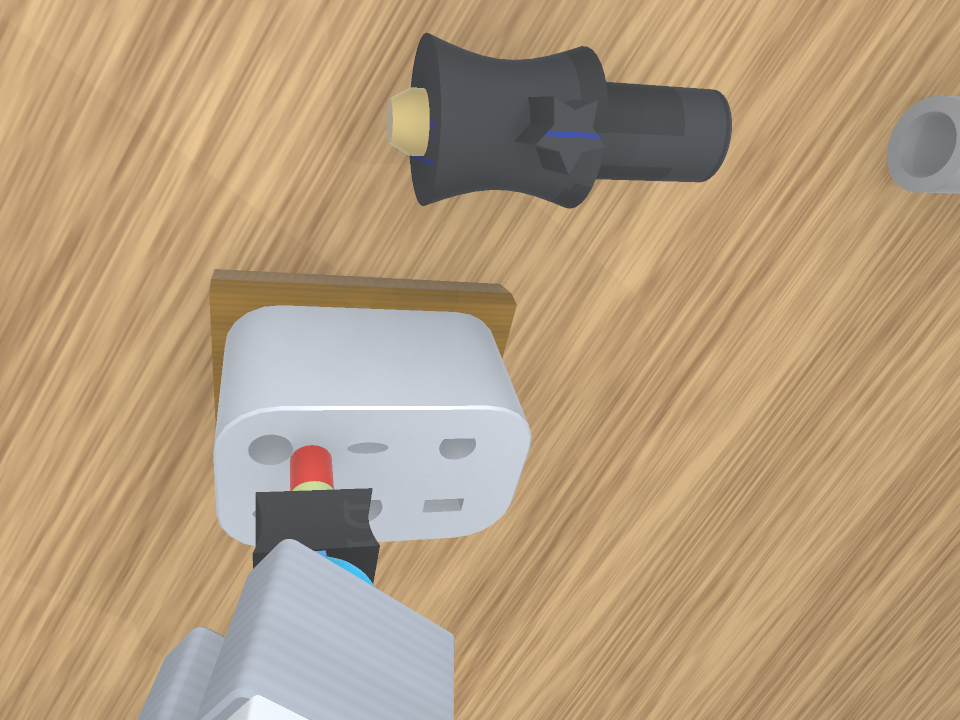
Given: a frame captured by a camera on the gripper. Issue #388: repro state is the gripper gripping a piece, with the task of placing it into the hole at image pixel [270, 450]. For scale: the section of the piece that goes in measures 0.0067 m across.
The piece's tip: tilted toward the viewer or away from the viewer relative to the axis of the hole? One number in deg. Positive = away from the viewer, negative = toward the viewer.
-1

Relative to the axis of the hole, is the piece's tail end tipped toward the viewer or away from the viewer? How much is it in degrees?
1° away

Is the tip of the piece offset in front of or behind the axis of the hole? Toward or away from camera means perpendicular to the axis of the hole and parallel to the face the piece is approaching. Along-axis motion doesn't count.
Behind

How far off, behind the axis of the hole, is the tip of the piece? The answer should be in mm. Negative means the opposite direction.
2

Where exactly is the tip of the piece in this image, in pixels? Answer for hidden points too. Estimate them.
x=310, y=458

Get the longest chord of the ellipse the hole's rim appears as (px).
45

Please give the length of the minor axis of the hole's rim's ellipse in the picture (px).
30

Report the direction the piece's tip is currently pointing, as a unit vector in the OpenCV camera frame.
[-0.21, -0.63, 0.75]

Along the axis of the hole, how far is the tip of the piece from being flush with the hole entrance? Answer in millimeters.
1 mm

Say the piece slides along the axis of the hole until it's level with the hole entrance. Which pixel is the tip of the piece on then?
x=310, y=456
